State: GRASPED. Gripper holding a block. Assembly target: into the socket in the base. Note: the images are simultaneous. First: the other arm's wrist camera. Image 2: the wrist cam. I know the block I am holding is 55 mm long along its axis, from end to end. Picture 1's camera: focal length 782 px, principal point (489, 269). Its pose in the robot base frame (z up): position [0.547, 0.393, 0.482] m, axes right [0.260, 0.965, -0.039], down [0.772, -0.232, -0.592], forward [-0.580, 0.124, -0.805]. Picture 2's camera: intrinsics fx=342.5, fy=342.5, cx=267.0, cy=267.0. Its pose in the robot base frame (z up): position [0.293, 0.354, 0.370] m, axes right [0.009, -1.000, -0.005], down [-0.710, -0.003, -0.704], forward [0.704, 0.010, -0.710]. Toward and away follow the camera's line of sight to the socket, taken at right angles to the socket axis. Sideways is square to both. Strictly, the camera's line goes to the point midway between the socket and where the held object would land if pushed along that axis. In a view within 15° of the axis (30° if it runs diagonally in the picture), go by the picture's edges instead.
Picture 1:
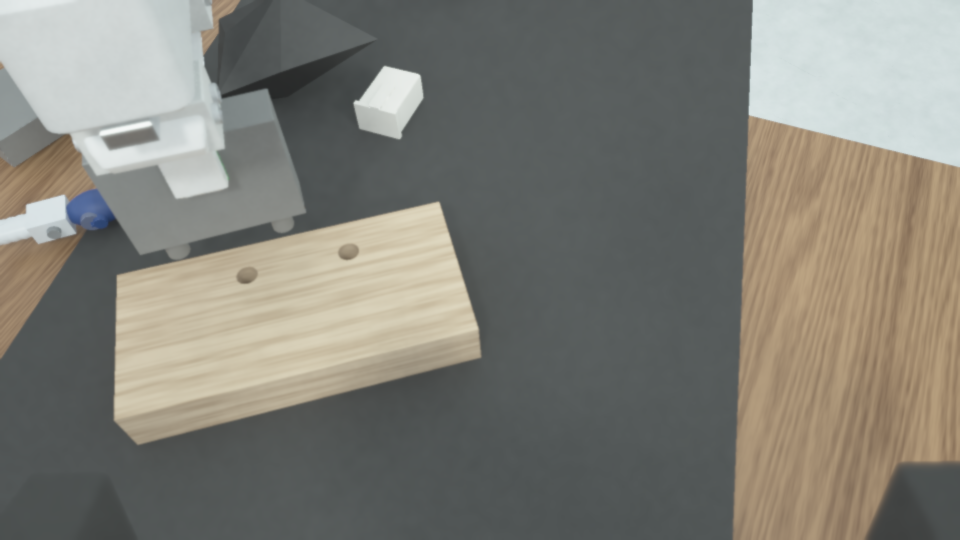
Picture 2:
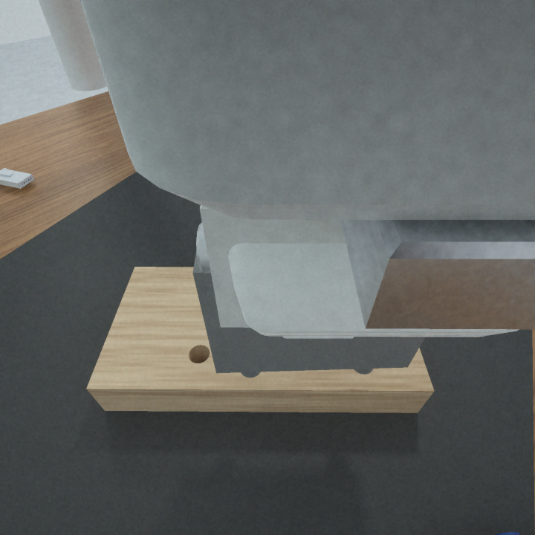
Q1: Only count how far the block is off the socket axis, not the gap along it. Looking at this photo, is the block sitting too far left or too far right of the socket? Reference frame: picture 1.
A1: It's sitting too far left.

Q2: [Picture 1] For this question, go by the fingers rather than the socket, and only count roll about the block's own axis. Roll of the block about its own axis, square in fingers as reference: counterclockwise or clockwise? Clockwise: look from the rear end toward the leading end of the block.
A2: Counterclockwise

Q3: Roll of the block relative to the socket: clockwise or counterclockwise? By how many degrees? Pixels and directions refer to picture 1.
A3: 2° counterclockwise

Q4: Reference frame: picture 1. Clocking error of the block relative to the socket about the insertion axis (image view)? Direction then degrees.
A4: CCW 2 deg

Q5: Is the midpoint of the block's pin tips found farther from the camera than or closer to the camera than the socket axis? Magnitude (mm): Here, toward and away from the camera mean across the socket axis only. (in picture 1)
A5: 14.2 mm farther

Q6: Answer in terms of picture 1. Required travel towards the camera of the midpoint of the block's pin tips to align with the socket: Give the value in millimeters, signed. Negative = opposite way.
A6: 14.2
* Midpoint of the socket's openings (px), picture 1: (298, 263)
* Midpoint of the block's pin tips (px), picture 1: (232, 238)
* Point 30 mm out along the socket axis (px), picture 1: (277, 210)
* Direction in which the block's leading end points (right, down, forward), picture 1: [0.04, 0.60, 0.80]
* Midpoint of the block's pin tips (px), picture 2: (306, 366)
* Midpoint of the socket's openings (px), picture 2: (248, 354)
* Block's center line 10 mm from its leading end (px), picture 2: (308, 350)
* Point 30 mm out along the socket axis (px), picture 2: (244, 304)
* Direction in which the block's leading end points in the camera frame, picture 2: [0.01, 0.70, 0.71]
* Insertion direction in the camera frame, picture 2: [0.01, 0.70, 0.71]
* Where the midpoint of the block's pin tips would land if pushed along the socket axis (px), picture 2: (304, 379)
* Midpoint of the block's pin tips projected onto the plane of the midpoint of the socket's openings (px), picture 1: (240, 255)

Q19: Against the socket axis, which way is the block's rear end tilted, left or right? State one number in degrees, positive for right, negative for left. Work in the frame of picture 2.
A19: 0
